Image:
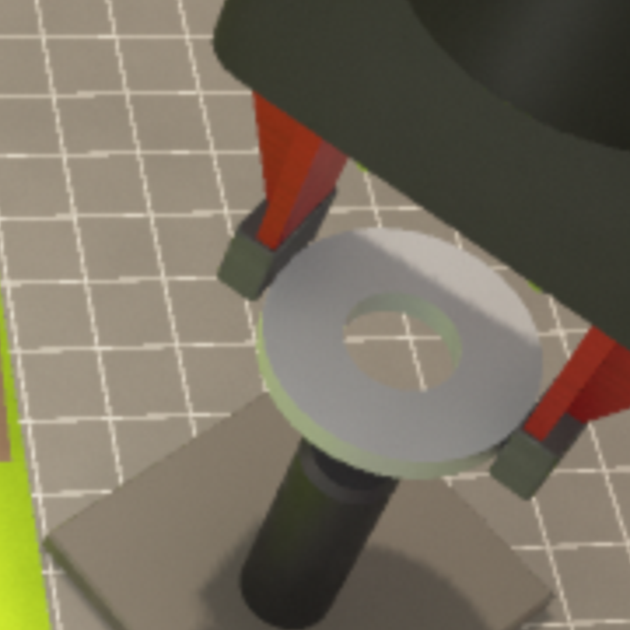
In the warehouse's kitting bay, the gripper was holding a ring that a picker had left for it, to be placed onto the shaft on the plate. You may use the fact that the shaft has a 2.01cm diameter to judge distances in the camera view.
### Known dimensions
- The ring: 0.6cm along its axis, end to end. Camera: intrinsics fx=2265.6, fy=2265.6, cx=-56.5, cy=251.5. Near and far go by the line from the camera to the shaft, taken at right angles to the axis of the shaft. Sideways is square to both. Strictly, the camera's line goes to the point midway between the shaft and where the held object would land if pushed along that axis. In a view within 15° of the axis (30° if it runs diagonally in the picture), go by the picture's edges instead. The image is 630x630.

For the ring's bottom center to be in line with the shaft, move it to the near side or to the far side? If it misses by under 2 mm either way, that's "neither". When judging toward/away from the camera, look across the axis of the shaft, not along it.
Near side
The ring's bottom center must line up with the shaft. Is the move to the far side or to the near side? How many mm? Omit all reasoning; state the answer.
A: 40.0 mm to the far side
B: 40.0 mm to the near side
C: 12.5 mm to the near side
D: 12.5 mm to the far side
C
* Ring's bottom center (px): (394, 359)
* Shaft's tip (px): (353, 453)
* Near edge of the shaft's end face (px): (337, 484)
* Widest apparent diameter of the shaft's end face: 86 px
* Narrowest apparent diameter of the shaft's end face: 69 px
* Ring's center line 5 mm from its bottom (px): (400, 344)
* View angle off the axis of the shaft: 34 deg
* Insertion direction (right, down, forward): [-0.11, 0.58, 0.81]
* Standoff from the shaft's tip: 15.7 mm
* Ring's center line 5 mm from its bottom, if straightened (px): (401, 345)
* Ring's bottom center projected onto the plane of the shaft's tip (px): (372, 403)
